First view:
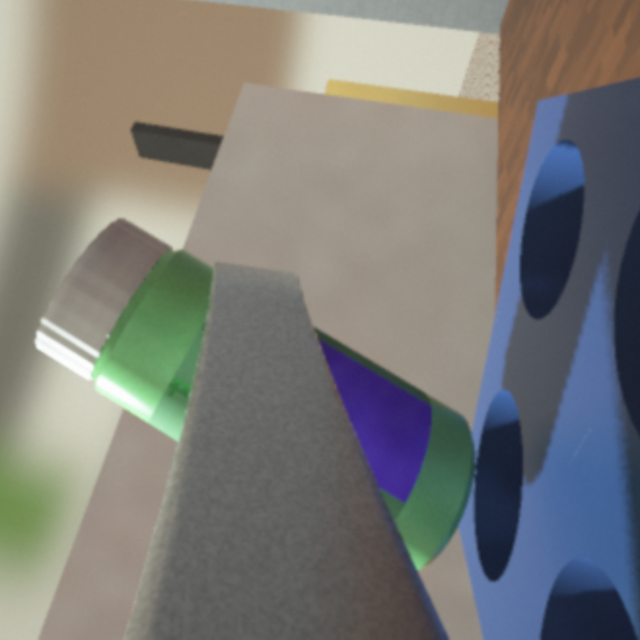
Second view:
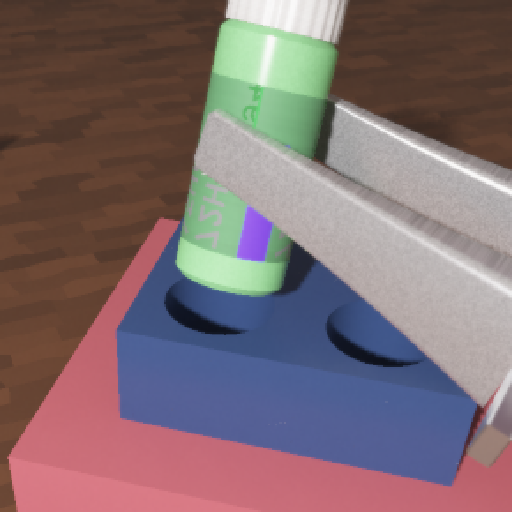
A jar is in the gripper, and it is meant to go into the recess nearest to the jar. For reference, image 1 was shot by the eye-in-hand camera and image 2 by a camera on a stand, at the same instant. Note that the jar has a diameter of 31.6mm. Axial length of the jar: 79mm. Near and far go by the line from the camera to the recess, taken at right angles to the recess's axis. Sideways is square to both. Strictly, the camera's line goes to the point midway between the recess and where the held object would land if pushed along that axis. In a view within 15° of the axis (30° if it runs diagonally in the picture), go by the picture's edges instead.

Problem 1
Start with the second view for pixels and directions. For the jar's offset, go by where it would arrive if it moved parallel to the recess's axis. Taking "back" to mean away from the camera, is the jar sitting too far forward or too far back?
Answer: too far forward
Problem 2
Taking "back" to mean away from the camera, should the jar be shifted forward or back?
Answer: back
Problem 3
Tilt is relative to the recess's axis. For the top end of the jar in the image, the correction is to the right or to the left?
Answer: left
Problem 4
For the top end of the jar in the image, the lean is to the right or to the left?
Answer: right
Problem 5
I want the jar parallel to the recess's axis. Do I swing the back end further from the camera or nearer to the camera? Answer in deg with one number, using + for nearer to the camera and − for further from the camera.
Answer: 19
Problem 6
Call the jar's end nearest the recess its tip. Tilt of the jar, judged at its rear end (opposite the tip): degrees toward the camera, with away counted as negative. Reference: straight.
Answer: -19°
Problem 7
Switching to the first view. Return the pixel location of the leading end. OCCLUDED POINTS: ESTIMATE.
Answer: (432, 493)
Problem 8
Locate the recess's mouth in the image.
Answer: (495, 479)
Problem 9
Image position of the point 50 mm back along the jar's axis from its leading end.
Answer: (208, 357)
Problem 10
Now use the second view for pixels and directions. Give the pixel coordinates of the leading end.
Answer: (228, 279)
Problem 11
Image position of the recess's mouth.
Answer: (220, 301)
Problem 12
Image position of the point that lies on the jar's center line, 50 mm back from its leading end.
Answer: (266, 100)
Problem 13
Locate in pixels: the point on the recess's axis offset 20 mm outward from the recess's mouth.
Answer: (222, 243)
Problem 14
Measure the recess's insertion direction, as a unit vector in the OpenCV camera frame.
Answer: [-0.06, 0.74, 0.67]
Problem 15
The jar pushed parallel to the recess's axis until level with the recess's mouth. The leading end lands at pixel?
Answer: (226, 311)
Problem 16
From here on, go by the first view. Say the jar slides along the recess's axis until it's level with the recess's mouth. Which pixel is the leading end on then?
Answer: (494, 511)
